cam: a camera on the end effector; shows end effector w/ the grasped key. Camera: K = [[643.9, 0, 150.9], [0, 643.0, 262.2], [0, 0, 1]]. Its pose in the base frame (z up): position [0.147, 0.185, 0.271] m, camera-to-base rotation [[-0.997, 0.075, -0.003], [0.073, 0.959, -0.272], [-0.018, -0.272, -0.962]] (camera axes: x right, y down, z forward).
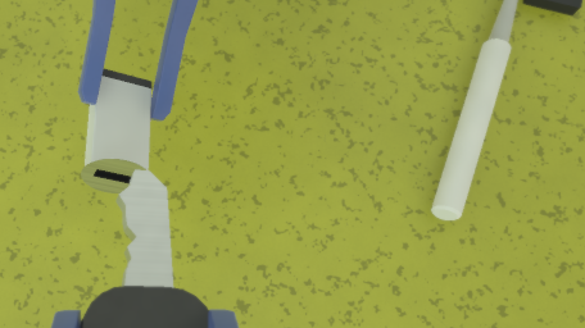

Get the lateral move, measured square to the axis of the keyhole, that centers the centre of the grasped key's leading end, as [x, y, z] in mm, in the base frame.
[6.5, 1.8, -20.9]
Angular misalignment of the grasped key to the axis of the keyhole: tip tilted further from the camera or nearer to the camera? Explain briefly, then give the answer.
If it were straight, the grasped key would be seen about 60° from end-on
It's seen about 62° from end-on
Its rear end leans 62 - 60 = 2° further from the camera, so its tip points nearer to the camera
Answer: Nearer
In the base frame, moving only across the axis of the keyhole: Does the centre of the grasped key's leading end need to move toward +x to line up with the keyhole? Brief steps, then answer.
Move to the right ≈ -4.6 mm, along [-0.99, 0.11, -0.08]
Move further from the camera ≈ 21.5 mm, along [0.09, 0.11, -0.99]
x: -4.6 × -0.99 + 21.5 × 0.09 = 6.5 mm
Answer: Yes
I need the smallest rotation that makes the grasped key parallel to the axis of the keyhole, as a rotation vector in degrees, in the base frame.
[2, 0, -5]
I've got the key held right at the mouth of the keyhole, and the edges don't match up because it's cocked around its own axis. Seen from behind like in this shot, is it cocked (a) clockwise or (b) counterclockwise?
b
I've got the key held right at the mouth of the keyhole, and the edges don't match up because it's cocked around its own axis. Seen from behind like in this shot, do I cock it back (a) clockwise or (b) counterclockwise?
a
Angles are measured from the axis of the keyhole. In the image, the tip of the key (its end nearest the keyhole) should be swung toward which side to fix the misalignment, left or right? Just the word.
right
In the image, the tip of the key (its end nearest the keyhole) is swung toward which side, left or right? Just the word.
left
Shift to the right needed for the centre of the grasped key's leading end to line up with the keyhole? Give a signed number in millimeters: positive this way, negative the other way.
-4.6
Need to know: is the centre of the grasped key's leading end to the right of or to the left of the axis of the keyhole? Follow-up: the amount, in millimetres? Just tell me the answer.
Right, 4.6 mm
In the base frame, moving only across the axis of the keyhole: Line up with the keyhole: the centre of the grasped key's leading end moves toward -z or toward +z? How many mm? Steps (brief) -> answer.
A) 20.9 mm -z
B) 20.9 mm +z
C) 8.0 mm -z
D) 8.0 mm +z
Move to the right ≈ -4.6 mm, along [-0.99, 0.11, -0.08]
Move further from the camera ≈ 21.5 mm, along [0.09, 0.11, -0.99]
z: -4.6 × -0.08 + 21.5 × -0.99 = -20.9 mm
Answer: A
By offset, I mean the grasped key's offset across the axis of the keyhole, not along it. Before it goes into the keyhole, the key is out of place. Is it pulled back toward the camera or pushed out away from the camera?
Pulled back
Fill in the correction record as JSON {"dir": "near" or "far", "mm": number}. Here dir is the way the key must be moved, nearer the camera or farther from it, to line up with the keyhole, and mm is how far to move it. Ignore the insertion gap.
{"dir": "far", "mm": 21.5}
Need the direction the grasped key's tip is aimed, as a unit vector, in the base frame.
[-0.02, -1.00, -0.07]
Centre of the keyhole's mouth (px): [115, 176]
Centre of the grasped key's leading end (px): [140, 173]
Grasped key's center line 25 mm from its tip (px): [147, 314]
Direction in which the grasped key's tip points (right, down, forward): [-0.05, -0.94, 0.34]
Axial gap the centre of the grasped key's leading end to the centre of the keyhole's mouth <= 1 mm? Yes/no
No
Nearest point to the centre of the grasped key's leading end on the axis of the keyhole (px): [112, 226]
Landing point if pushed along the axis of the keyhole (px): [142, 117]
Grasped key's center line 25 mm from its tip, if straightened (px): [133, 313]
